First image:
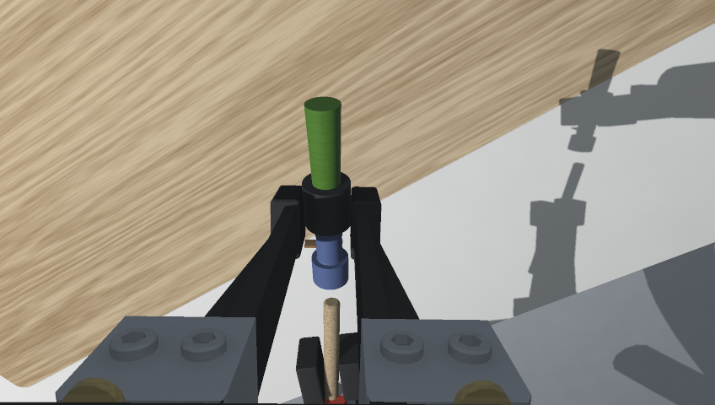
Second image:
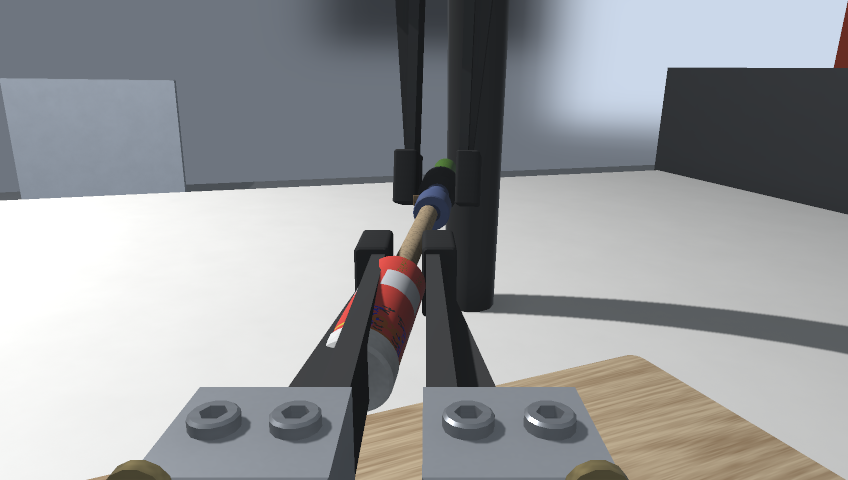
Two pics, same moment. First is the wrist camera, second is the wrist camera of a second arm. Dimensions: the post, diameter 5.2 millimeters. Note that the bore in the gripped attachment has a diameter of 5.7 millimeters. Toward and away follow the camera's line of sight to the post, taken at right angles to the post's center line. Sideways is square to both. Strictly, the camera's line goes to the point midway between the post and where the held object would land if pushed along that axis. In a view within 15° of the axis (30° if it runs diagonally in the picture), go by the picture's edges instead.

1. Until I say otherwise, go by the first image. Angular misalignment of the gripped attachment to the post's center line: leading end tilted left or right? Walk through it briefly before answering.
Leading end at [330, 277]
50 mm back along its center line: [323, 130]
If it were straight, that would be at [331, 130]
The difference has a component of 7.4 px left
At about 3.99 px/mm, that's 7.4 / 3.99 = 1.9 mm
Its tail end leans asin(1.9 / 50) = 2° that way, so its leading end points right
Answer: Right
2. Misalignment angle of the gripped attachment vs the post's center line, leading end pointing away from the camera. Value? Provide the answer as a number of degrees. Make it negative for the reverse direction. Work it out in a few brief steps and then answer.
If it were straight, the gripped attachment would be seen about 47° from end-on
It's seen about 47° from end-on
Its tail end leans 47 - 47 = 0°
Answer: 0
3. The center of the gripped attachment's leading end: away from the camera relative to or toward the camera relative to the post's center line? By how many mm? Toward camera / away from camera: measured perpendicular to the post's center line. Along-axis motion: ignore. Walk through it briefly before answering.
The first image: leading end at [330, 277], post at [331, 302]
The second image: leading end at [431, 213], post at [428, 213]
Let g be the gap along the axis, d the offset away from the first image's camera, and s the offset to the right in the first image
s ≈ -0.3 mm
In the first image it looks 7.3 mm out along the axis: 0.7 g + 0.71 d = 7.3
In the second image it looks 0.3 mm out along the axis: 0.33 g - 0.87 d + 0.37 s = 0.3
Solving: g = 7.9 mm, d = 2.5 mm
Answer: Away, 2.5 mm
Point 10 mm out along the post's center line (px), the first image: [331, 278]
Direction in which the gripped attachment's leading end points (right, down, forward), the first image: [0.00, 0.83, 0.56]
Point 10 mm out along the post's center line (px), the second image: [433, 203]
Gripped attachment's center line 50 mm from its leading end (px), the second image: [444, 174]
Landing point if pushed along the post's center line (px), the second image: [427, 221]
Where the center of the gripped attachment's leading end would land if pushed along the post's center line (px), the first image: [330, 296]
